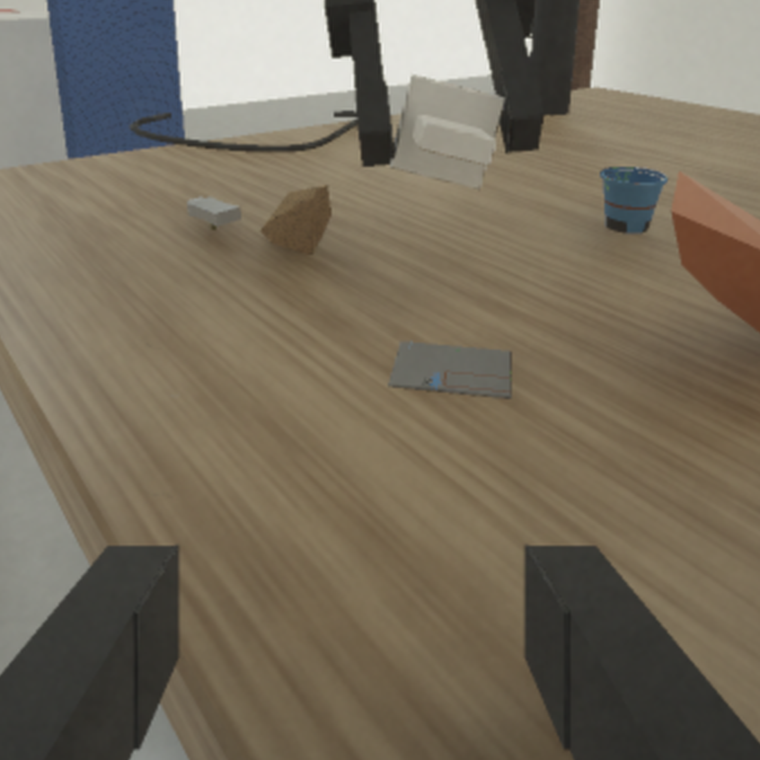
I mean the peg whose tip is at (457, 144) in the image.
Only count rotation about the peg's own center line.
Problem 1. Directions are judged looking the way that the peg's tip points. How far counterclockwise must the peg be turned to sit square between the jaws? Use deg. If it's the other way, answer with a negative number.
-20
